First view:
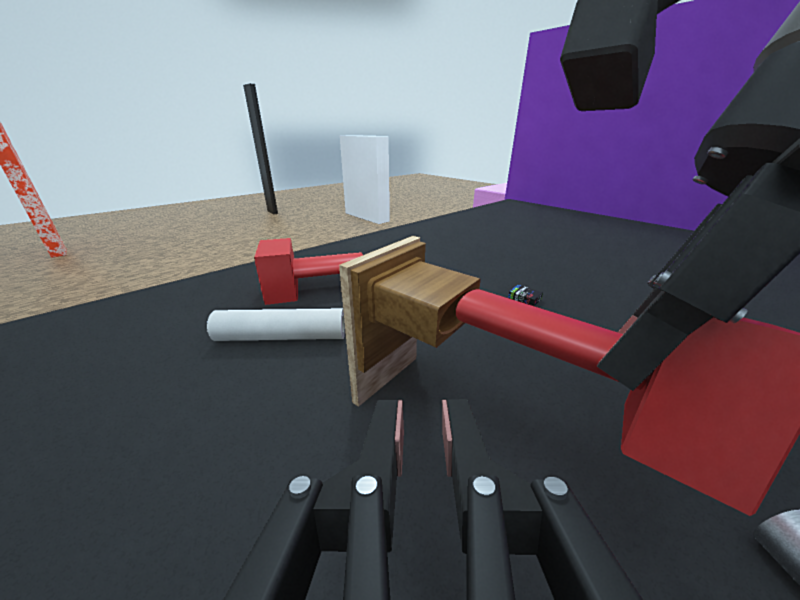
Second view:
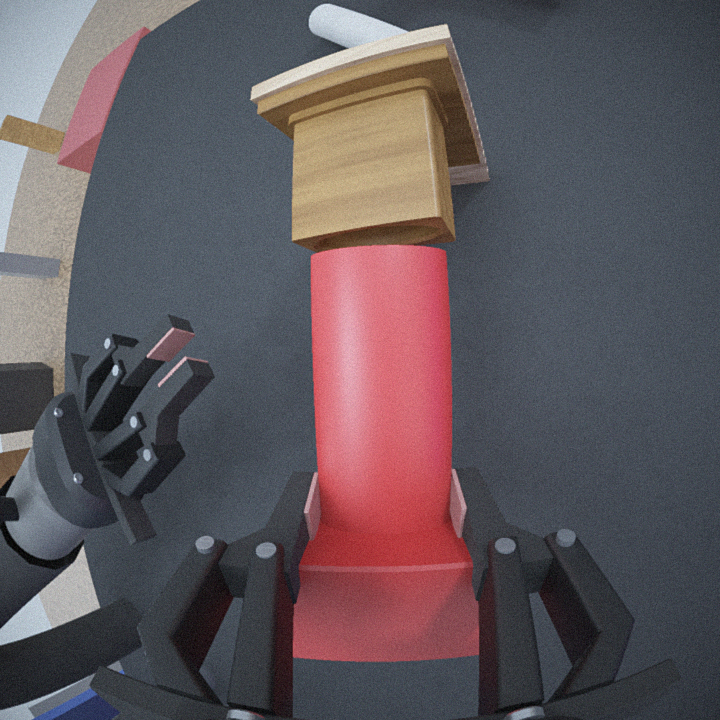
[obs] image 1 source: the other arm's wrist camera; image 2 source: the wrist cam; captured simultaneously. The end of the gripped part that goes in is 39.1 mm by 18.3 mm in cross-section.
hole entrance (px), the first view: (459, 311)
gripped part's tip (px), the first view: (472, 305)
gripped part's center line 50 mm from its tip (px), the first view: (571, 340)
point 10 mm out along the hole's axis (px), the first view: (475, 317)
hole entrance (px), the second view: (375, 239)
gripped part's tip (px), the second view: (378, 254)
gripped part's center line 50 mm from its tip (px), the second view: (383, 429)
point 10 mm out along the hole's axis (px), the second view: (376, 271)
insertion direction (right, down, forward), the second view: [-0.03, -1.00, -0.02]
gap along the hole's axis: 6.2 mm
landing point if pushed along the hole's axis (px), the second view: (377, 233)
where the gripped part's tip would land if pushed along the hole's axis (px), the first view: (462, 302)
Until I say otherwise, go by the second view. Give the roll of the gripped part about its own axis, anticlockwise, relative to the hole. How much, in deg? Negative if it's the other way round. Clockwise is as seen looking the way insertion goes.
-20
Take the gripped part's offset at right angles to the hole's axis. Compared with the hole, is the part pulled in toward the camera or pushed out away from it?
Pulled in
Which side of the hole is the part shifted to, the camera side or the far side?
The camera side, 5.3 mm.
